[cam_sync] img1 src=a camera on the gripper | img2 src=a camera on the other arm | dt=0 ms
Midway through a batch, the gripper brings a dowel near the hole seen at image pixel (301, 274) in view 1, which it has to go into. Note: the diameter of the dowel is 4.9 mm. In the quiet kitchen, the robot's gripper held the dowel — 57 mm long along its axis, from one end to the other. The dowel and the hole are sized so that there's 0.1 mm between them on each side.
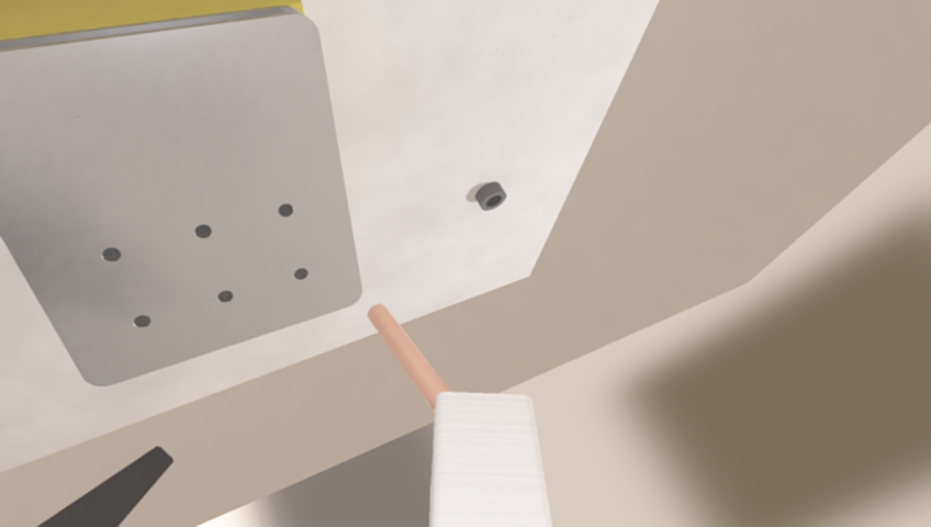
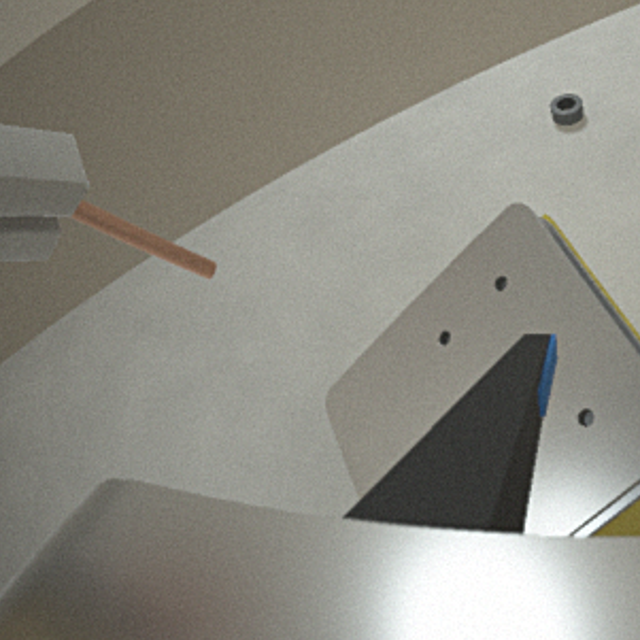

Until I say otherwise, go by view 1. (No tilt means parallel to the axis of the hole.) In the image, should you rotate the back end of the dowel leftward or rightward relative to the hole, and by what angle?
Leftward, 2°
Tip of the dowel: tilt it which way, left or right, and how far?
2° to the right
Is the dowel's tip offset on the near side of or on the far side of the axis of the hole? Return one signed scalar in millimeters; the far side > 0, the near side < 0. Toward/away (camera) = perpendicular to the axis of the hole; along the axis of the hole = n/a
-36
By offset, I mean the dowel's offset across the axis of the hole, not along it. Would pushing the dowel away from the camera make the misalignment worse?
No
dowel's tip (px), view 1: (376, 312)
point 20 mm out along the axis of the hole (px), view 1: (315, 303)
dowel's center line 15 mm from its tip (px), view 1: (403, 348)
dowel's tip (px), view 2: (212, 270)
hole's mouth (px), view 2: (500, 283)
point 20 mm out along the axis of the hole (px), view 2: (461, 262)
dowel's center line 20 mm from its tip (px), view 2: (147, 241)
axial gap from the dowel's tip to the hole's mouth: 82 mm
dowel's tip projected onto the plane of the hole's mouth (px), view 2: (419, 349)
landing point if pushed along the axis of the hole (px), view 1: (291, 179)
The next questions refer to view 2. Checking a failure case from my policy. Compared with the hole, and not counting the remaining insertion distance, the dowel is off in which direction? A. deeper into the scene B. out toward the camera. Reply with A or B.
A
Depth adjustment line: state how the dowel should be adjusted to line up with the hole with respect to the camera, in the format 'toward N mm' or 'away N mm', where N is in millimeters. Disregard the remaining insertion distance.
toward 23 mm
